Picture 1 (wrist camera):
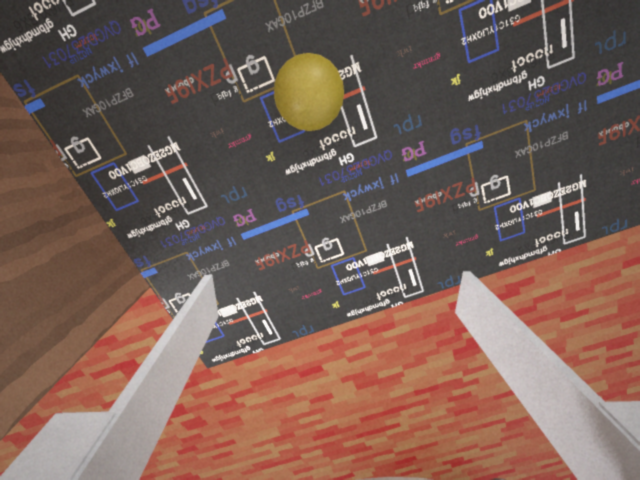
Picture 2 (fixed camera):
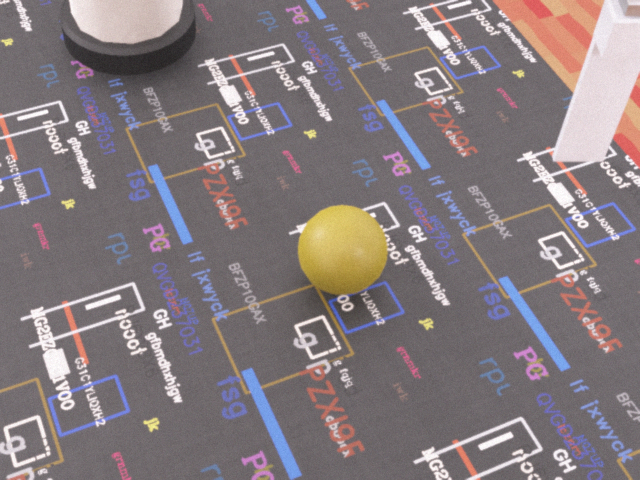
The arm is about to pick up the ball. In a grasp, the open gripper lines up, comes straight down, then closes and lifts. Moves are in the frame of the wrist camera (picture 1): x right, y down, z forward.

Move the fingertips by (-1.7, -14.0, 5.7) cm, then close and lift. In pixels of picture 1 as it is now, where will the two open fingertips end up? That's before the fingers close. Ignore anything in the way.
(219, 57) and (390, 57)

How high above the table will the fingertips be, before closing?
3.4 cm

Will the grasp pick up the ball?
No

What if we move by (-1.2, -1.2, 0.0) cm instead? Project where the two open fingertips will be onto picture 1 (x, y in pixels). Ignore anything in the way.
(189, 268) and (431, 265)

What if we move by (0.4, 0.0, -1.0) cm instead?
(216, 299) and (478, 295)

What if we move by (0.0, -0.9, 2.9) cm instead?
(234, 268) and (433, 265)

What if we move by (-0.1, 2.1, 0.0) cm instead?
(212, 342) and (455, 338)

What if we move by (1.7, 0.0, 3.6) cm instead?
(268, 283) and (459, 280)

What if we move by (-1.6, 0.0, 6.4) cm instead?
(225, 277) and (390, 275)

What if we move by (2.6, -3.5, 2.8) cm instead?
(281, 221) and (481, 219)

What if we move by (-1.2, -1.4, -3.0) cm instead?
(151, 271) and (464, 267)
